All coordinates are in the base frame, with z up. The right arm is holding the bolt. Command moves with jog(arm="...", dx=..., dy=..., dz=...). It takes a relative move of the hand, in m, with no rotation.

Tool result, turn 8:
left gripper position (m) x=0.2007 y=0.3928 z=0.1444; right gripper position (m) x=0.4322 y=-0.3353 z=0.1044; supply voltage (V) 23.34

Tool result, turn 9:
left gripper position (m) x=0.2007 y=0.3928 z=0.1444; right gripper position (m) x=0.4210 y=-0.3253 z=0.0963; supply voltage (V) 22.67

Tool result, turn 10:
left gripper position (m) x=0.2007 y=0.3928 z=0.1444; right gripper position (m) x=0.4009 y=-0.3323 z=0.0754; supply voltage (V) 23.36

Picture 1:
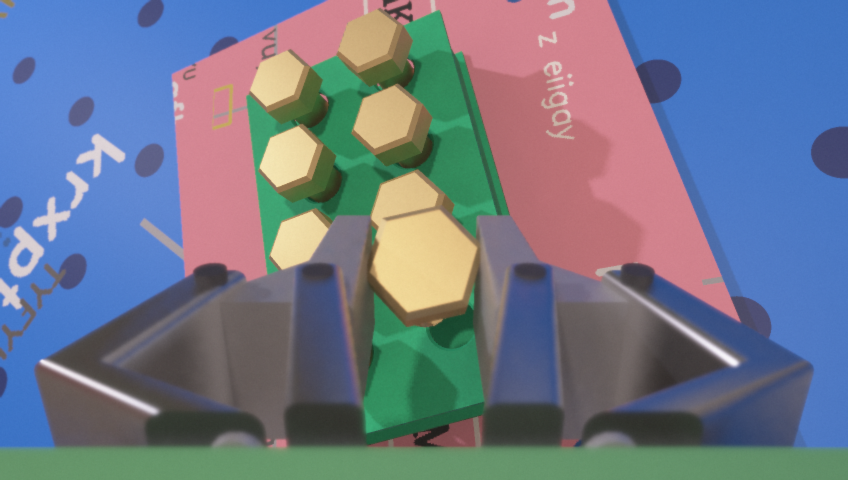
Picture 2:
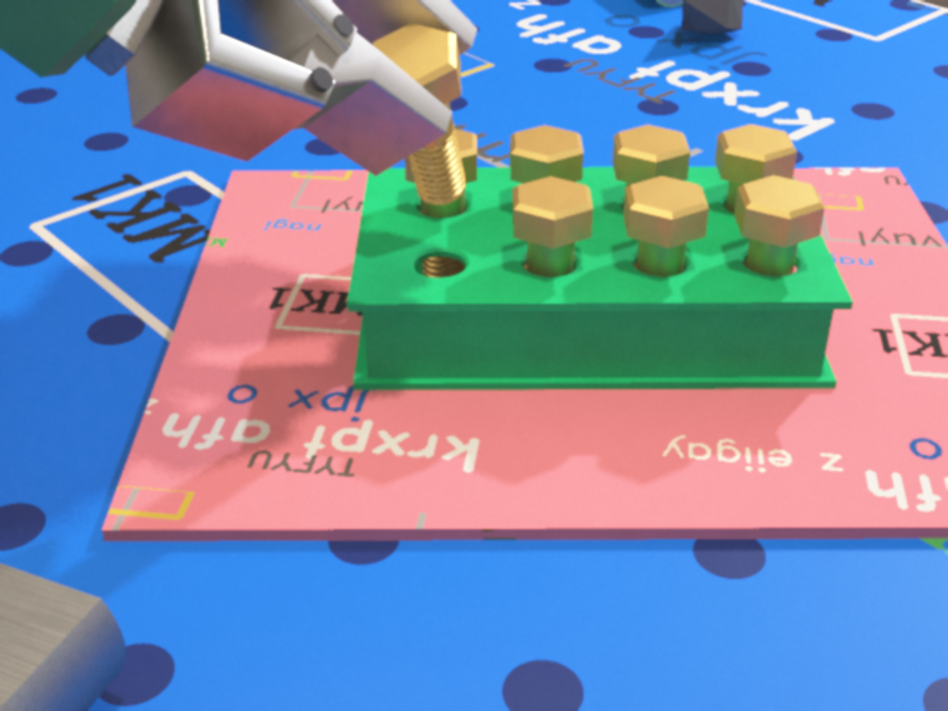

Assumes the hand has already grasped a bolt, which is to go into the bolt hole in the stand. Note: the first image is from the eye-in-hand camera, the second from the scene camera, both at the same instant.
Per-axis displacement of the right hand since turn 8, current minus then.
x=-0.0313 y=0.0030 z=-0.0290
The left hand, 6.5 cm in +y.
jog(arm="left", dx=0.0000, dy=0.0650, dz=0.0000)
